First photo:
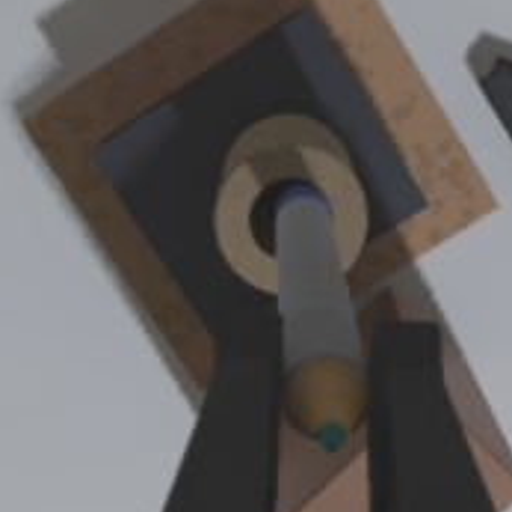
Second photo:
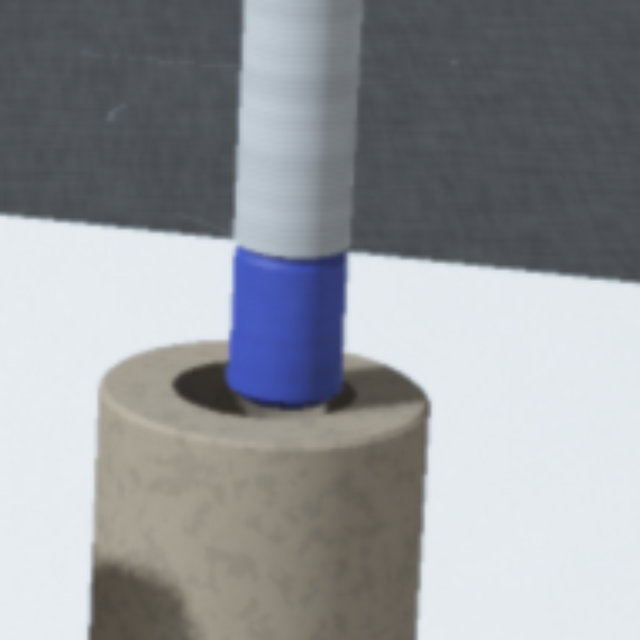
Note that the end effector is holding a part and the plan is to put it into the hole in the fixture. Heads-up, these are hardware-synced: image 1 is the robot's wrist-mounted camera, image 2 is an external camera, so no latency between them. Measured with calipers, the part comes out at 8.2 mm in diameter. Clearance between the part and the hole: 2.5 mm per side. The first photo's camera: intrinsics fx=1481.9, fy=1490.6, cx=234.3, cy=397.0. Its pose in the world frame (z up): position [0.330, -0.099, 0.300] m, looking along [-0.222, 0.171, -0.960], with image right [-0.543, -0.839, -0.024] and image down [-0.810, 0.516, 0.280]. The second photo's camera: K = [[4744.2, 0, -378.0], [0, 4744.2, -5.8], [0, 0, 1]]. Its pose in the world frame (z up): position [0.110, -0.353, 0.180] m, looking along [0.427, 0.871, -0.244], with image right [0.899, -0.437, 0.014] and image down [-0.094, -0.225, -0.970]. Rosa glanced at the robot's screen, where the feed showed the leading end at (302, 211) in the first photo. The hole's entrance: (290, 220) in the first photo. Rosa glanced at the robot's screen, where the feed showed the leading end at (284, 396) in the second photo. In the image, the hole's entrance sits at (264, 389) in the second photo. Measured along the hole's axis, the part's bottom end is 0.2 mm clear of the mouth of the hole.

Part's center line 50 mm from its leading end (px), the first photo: (310, 276)
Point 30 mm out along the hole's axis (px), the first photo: (293, 256)
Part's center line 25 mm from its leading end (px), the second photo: (300, 60)
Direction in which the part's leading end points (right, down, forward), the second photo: [-0.01, 0.97, 0.24]
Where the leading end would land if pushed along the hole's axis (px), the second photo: (284, 398)
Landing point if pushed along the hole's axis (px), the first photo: (302, 211)
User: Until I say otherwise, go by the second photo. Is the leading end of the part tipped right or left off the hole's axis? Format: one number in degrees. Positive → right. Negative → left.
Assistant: 0
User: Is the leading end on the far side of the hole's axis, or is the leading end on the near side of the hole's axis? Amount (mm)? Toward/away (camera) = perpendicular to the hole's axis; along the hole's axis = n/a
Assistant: Near side, 1.8 mm
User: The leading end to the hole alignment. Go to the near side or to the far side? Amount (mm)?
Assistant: Far side, 1.8 mm
